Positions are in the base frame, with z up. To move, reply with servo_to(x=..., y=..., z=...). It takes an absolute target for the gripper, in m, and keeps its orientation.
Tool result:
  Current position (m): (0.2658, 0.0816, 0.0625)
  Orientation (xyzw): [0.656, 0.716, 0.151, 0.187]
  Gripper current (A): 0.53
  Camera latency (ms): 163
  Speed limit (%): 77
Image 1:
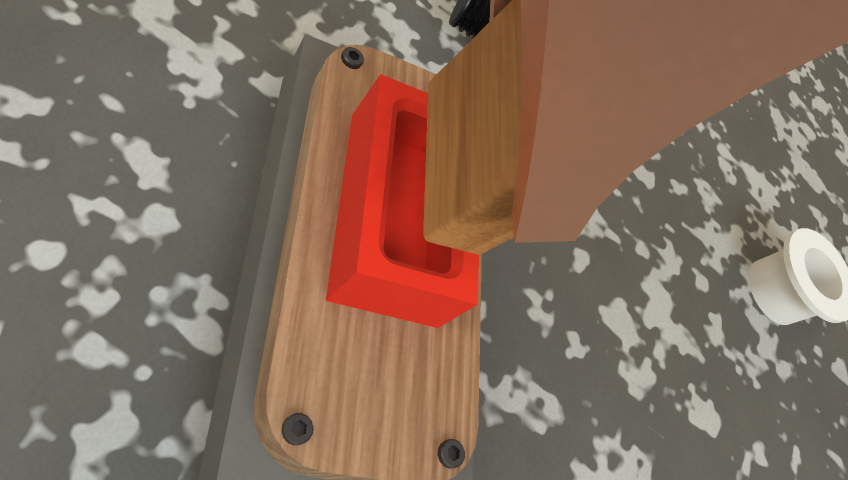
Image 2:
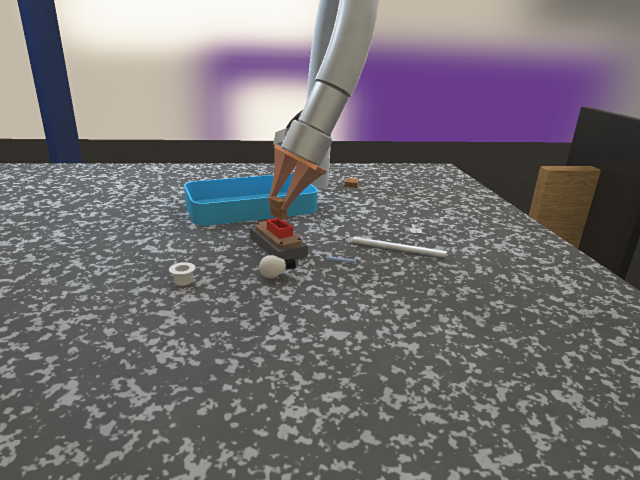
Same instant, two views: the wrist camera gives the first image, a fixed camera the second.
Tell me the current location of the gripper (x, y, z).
(0.2658, 0.0816, 0.0625)
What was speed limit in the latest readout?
77%
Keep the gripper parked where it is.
servo_to(x=0.2658, y=0.0816, z=0.0625)
